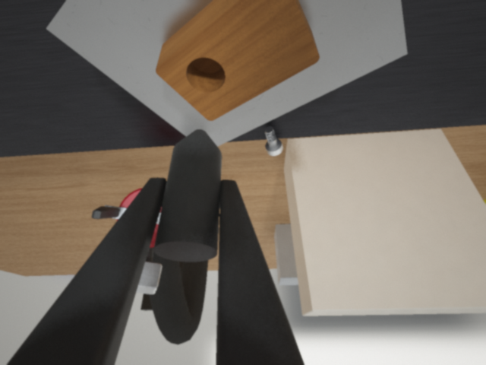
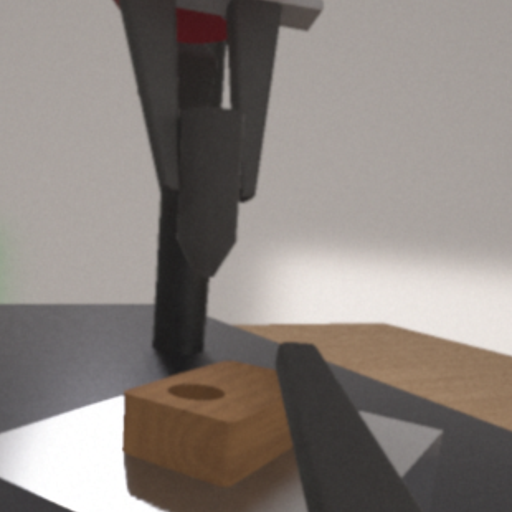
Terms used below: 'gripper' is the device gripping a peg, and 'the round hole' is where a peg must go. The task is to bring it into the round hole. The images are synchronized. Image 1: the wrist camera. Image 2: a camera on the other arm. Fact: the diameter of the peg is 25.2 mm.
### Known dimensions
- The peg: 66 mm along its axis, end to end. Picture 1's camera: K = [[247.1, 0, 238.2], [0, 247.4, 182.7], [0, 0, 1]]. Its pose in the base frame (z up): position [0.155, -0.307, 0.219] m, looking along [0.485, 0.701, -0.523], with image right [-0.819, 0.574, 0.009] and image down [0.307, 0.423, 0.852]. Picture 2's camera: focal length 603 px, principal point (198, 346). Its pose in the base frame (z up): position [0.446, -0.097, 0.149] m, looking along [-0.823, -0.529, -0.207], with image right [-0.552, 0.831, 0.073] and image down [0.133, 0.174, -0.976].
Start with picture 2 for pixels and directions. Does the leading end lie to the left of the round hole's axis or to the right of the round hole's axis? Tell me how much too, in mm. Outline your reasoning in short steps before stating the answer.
Leading end at (204, 276), round hole at (196, 391)
Gap along the axis ≈ 51.0 mm
Pushed straight in, it lands at (196, 391)
Its miss has a component of 0.3 px left
Scale that way ≈ 2.26 px/mm
Offset = 0.3 / 2.26 = 0.1 mm
Final answer: 0.1 mm left
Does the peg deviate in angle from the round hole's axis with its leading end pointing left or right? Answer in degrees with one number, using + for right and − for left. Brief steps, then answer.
Leading end at (204, 276)
50 mm back along its center line: (211, 154)
If it were straight, that would be at (213, 154)
The difference has a component of 2.7 px left
At about 2.44 px/mm, that's 2.7 / 2.44 = 1.1 mm
Its tail end leans asin(1.1 / 50) = 1° that way, so its leading end points right
Final answer: 1
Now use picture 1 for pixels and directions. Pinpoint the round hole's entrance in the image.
(205, 76)
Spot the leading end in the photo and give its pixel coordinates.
(200, 134)
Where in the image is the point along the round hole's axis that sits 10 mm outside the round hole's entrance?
(204, 86)
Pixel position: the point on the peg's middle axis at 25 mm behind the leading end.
(195, 170)
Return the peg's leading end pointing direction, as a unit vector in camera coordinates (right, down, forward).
[0.00, -0.83, 0.56]
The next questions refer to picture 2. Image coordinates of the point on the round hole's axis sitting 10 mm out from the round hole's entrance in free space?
(198, 369)
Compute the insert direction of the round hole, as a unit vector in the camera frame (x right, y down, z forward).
[-0.07, 0.98, 0.21]
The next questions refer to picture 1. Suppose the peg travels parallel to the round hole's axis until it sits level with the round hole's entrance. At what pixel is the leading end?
(205, 76)
